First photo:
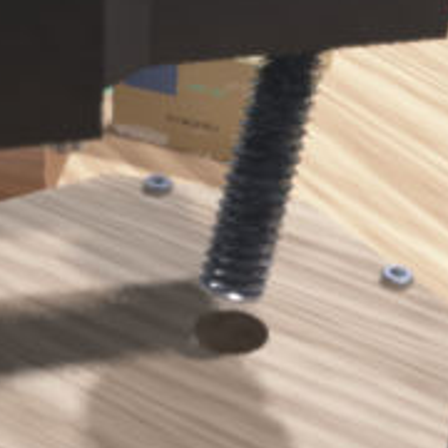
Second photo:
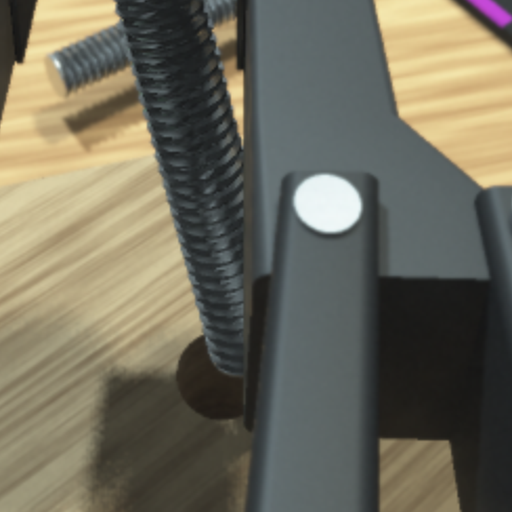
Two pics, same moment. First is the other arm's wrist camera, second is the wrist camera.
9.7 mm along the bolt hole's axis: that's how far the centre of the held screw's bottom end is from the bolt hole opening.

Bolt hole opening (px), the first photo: (231, 331)
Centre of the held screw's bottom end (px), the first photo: (229, 291)
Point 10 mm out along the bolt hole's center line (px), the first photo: (236, 275)
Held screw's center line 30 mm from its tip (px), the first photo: (286, 79)
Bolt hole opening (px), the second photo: (221, 374)
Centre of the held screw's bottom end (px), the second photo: (250, 346)
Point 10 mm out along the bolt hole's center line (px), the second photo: (223, 326)
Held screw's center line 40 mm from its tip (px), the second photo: (173, 50)
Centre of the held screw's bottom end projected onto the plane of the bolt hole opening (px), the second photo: (247, 392)
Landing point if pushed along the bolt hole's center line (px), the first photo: (224, 346)
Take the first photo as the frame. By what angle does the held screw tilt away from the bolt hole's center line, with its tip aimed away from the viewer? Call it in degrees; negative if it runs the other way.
-19.2
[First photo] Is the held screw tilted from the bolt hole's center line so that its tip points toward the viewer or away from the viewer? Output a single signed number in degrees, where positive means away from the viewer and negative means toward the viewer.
-19.2
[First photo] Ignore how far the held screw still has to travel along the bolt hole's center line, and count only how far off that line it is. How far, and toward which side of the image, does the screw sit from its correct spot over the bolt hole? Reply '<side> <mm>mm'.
left 1mm
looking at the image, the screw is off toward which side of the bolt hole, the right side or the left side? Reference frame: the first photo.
the left side
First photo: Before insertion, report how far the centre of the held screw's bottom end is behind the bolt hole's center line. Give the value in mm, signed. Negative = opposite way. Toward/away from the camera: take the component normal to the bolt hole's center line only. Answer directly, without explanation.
-4
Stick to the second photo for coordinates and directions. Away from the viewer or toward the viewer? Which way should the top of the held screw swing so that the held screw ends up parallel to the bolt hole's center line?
Toward
